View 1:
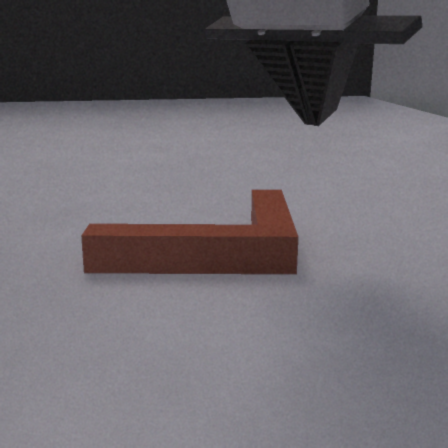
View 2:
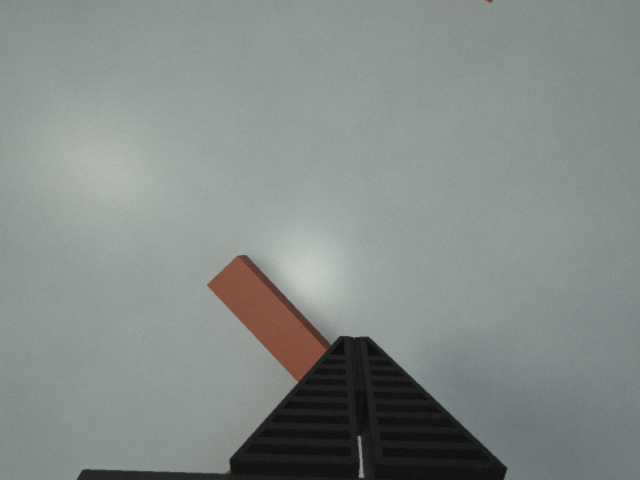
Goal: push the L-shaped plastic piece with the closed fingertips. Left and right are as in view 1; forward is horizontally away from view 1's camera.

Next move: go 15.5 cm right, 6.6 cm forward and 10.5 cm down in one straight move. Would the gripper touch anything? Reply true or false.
true
